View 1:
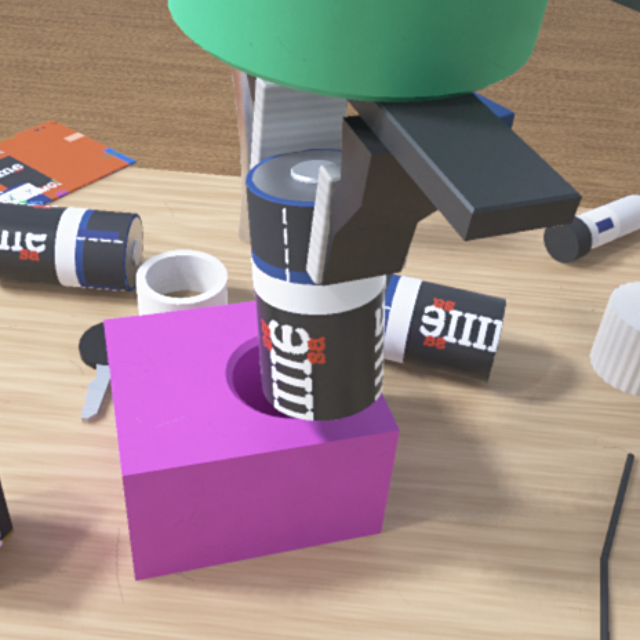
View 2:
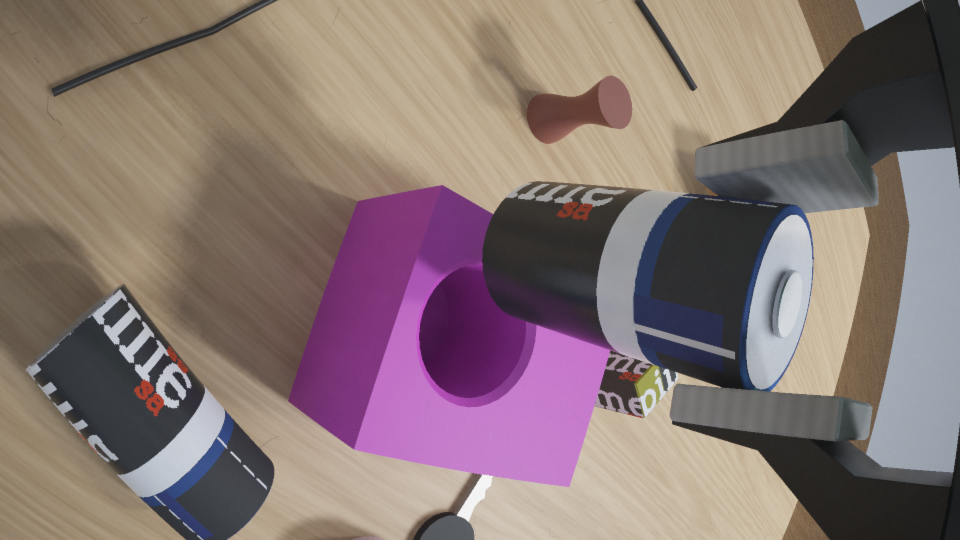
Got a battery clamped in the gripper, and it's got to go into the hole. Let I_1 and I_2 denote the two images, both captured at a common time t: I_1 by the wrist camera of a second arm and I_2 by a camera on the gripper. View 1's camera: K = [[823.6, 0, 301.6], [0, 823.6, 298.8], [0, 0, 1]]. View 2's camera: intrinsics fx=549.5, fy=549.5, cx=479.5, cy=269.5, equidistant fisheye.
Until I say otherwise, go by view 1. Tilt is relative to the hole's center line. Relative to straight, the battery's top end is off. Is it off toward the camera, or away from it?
away
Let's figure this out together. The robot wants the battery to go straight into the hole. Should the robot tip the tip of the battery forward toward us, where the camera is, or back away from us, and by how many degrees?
Back away from us, 5.9 degrees.
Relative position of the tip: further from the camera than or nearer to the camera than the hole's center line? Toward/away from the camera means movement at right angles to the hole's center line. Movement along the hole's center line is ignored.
Nearer
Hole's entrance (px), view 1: (289, 372)
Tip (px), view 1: (322, 382)
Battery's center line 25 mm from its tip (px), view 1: (320, 304)
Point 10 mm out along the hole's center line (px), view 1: (290, 347)
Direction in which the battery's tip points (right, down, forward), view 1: [0.04, 0.85, 0.53]
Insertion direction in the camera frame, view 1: [-0.05, 0.79, 0.62]
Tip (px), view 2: (536, 250)
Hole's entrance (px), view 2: (481, 333)
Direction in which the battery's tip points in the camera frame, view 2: [-0.61, -0.16, 0.77]
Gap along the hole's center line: 14.9 mm
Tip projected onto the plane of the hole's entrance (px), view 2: (496, 251)
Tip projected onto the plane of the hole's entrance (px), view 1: (319, 420)
